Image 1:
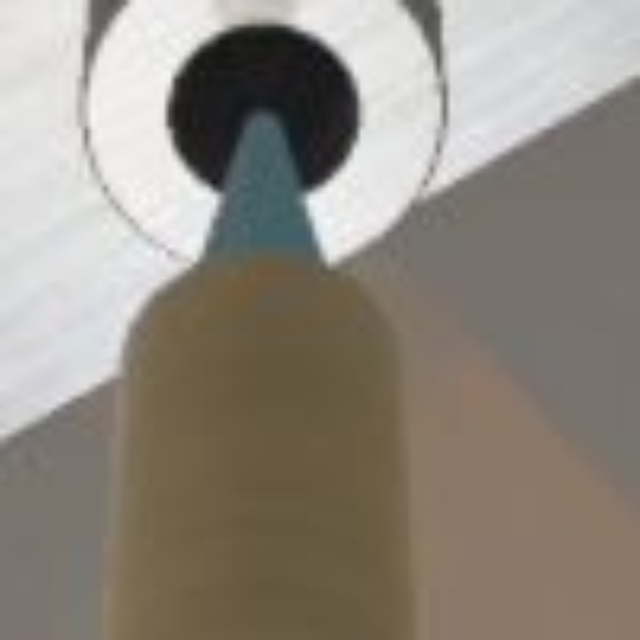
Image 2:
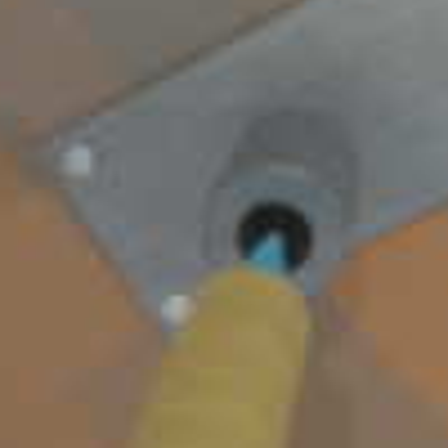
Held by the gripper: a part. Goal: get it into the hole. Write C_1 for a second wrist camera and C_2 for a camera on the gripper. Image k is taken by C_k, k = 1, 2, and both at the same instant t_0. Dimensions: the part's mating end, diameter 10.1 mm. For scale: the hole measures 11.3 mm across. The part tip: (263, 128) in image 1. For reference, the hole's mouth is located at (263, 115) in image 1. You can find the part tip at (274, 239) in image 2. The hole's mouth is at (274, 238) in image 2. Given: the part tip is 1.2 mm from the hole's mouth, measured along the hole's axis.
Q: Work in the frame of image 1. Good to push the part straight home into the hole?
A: Yes. It's lined up and straight, so slide it straight in.

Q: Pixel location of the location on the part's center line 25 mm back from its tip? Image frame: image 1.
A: (261, 346)

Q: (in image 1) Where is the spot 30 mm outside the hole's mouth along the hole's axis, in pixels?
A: (264, 377)

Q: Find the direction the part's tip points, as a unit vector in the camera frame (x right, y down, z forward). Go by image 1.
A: [0.00, -0.66, 0.75]

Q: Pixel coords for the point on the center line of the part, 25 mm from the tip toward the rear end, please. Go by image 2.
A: (252, 310)

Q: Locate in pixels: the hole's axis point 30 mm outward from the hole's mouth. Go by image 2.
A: (246, 325)

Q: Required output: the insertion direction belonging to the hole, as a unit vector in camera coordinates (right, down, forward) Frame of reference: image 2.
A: [0.00, -0.35, 0.94]

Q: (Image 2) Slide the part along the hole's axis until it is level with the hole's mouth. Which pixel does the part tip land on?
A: (275, 236)

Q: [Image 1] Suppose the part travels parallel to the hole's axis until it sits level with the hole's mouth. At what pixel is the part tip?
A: (263, 119)
